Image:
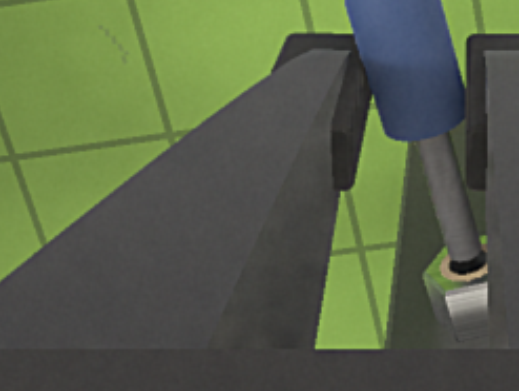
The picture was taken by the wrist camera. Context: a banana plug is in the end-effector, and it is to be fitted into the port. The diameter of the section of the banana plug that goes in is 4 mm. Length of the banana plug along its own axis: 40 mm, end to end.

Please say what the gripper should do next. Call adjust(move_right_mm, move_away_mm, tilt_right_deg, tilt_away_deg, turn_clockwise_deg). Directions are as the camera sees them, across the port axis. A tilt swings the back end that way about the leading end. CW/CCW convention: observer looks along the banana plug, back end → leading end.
adjust(0.0, 0.0, 0, 0, 0)
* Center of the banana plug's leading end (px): [466, 254]
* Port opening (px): [468, 261]
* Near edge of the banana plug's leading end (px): [468, 261]
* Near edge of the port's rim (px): [472, 273]
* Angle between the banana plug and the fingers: 91 degrees
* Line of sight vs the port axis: 55 degrees
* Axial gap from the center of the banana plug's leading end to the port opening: 1.1 mm
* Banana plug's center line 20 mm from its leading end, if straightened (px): [422, 101]
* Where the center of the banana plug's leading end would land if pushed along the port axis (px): [468, 261]
